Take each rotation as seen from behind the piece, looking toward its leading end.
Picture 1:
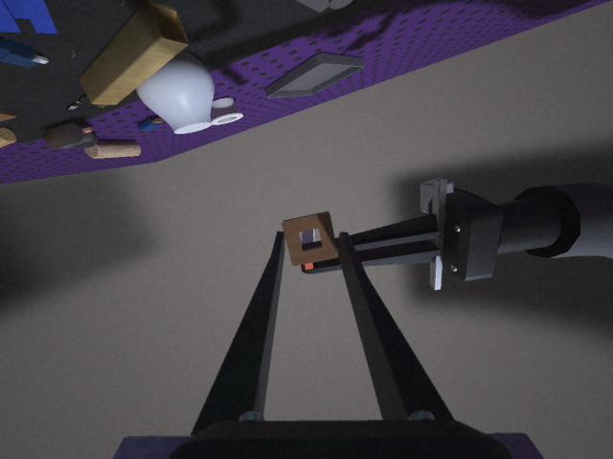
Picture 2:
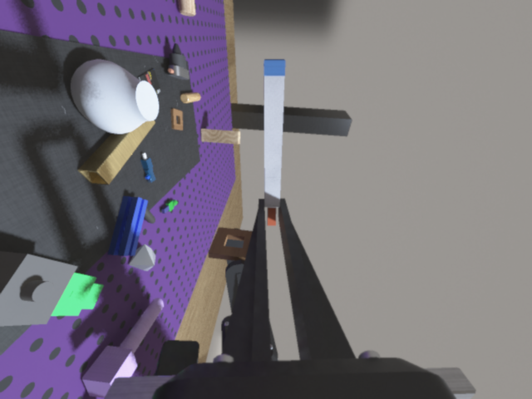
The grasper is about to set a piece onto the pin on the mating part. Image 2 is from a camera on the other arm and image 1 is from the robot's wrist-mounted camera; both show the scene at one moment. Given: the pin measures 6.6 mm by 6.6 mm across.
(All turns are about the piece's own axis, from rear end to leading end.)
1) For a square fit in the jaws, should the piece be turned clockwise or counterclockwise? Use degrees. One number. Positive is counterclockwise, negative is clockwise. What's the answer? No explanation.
-14
